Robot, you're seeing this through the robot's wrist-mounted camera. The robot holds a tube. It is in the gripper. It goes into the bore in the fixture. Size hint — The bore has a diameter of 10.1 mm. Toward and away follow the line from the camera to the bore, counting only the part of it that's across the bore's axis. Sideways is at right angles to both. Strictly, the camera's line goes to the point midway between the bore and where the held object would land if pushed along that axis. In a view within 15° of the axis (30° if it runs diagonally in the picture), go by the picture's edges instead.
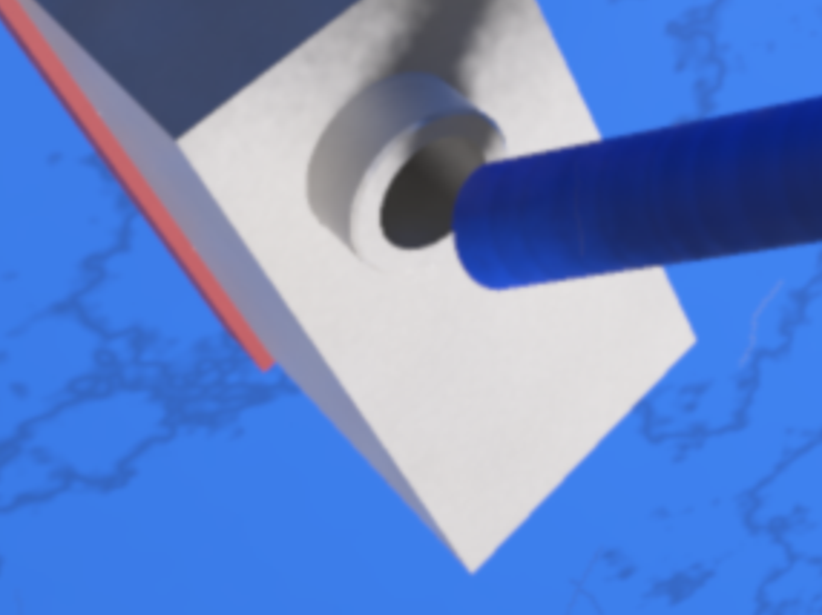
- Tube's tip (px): [499, 224]
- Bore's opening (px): [434, 193]
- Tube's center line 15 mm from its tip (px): [641, 199]
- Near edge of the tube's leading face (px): [456, 198]
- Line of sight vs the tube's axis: 44 degrees
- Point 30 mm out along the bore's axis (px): [658, 383]
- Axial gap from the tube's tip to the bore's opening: 10.1 mm
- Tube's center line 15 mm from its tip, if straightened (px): [614, 320]
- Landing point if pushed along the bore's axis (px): [431, 167]
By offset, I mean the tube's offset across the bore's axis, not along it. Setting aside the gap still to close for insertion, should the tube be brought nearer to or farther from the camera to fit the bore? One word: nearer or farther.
farther
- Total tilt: 33 degrees
